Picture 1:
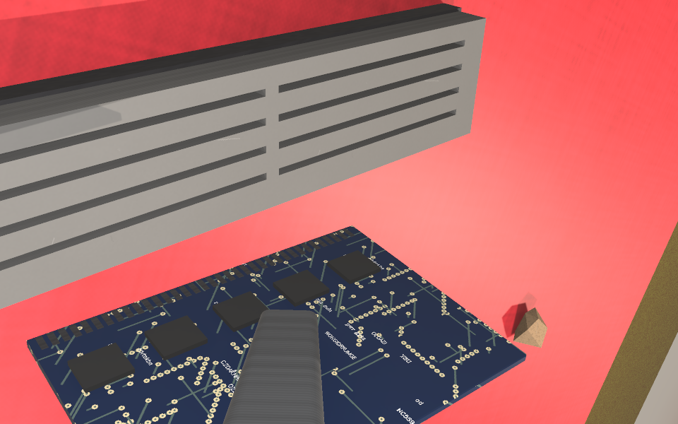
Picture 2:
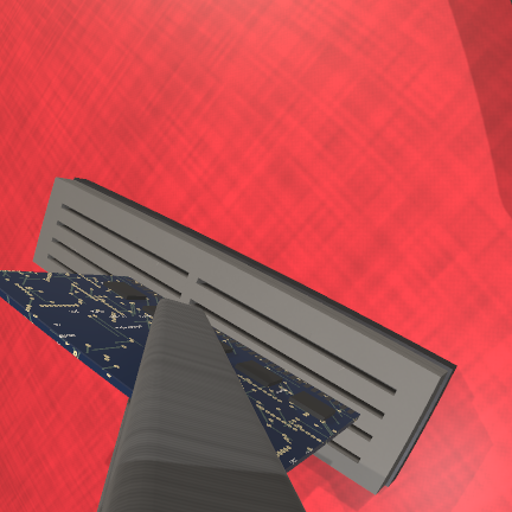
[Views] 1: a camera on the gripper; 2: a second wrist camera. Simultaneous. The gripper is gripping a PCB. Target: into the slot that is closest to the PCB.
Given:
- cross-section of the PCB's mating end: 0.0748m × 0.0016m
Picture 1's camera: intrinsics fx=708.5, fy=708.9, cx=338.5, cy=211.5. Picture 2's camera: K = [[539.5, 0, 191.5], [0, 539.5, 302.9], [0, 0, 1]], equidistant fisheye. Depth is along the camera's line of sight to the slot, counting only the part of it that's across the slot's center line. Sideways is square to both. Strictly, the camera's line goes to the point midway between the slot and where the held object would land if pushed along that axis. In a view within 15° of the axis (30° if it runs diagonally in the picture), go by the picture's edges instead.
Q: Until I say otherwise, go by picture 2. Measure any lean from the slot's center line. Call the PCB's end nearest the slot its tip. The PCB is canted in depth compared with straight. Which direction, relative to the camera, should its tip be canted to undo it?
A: Toward the camera
